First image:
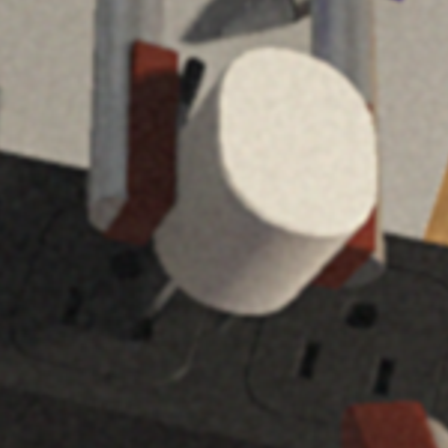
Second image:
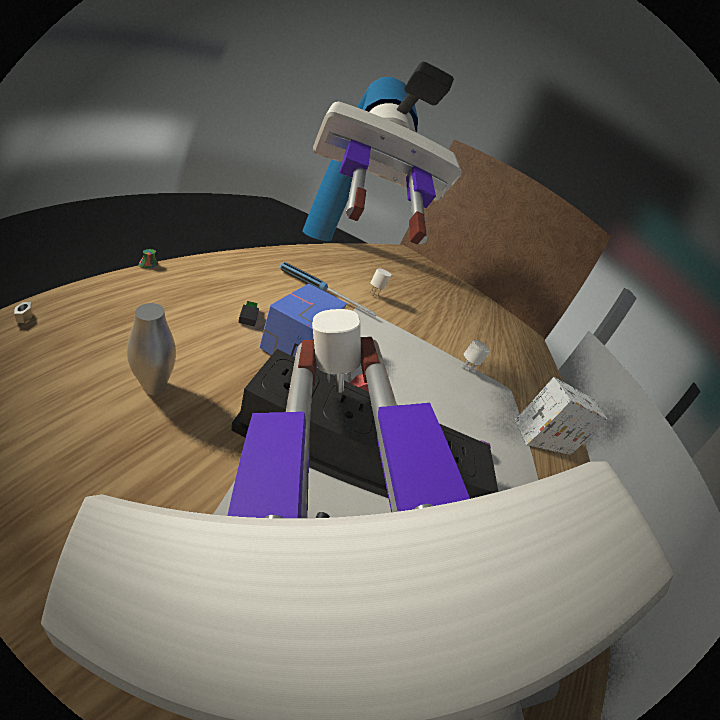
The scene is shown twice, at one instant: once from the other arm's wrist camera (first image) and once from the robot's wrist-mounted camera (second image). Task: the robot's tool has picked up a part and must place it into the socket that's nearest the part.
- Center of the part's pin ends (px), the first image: [184, 280]
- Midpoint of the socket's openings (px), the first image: [118, 290]
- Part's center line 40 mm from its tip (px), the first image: [290, 149]
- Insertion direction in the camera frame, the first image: [-0.01, 0.46, 0.89]
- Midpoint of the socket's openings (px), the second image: [350, 408]
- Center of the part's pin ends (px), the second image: [339, 384]
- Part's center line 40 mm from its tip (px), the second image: [336, 324]
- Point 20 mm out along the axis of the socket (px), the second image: [363, 386]
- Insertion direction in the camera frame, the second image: [-0.39, 0.75, 0.54]
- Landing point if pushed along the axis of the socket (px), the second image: [333, 397]
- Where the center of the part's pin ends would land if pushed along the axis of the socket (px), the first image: [185, 320]

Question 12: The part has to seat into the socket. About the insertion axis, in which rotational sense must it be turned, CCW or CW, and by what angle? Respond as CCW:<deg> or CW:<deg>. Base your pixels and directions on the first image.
CW:16

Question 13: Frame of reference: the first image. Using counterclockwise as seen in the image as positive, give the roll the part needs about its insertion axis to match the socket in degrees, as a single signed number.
-16

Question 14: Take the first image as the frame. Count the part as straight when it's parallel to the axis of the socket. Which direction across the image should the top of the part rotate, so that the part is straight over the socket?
Left

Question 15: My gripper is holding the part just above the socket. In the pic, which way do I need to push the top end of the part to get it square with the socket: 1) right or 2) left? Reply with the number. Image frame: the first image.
2

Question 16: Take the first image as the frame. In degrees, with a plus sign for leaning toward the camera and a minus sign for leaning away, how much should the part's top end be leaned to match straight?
-7°

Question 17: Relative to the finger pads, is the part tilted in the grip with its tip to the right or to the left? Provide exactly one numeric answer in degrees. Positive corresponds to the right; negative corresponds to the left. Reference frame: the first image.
0

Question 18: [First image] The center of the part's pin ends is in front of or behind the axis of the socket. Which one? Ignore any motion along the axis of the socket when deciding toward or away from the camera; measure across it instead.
In front

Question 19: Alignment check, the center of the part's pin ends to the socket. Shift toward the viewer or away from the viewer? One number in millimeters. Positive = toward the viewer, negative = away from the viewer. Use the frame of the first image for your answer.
-6.7
